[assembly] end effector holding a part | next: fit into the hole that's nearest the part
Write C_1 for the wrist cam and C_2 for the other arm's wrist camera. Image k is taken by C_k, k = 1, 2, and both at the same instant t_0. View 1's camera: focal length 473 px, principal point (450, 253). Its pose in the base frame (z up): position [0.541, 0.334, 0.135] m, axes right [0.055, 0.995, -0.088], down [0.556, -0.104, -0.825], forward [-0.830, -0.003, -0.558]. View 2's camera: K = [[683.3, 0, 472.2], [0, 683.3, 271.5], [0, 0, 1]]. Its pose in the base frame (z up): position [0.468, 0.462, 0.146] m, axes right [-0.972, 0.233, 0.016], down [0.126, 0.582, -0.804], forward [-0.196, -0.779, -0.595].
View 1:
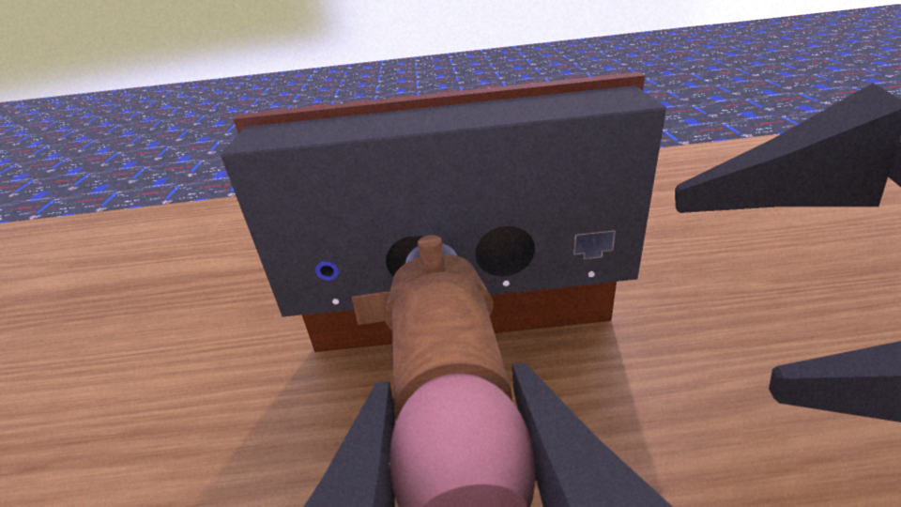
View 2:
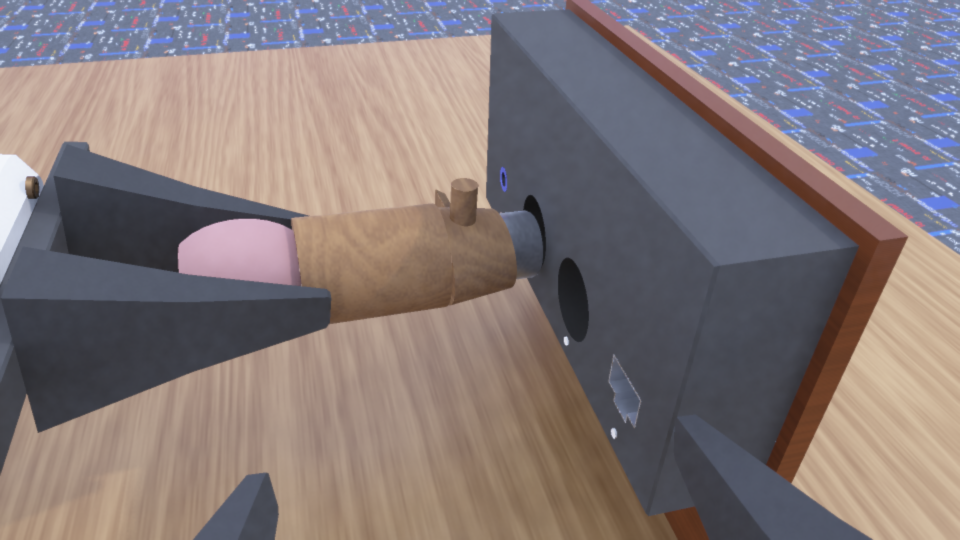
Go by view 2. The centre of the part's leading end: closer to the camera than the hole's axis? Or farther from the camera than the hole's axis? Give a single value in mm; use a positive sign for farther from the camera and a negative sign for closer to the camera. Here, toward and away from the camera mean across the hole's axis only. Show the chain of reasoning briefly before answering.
View 2: tip at (530, 243), hole at (533, 232)
View 1: tip at (432, 264), hole at (416, 261)
Let g be the gap along the axis, d the offset away from view 2's camera, and s the offset downward in view 2
s ≈ 2.8 mm
In view 2 it looks 1.1 mm out along the axis: 0.96 g + 0.29 d = 1.1
In view 1 it looks 5.0 mm across the axis (right is positive): -0.74 d + 0.68 s = 5.0
Solving: g = 2.4 mm, d = -4.2 mm
=> -4.2

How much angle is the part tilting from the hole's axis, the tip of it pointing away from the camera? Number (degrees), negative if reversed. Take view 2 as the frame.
+4

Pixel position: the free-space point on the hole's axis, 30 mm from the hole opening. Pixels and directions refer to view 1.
(415, 325)

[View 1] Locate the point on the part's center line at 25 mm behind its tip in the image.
(439, 313)

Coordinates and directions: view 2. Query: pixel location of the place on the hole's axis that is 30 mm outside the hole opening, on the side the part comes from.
(418, 246)

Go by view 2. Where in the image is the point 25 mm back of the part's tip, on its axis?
(434, 255)

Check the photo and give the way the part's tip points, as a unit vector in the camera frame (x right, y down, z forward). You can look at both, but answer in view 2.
[0.95, -0.13, 0.27]

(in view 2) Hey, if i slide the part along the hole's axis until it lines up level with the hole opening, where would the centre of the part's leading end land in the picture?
(539, 242)

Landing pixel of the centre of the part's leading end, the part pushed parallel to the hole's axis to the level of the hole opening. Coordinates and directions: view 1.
(431, 259)
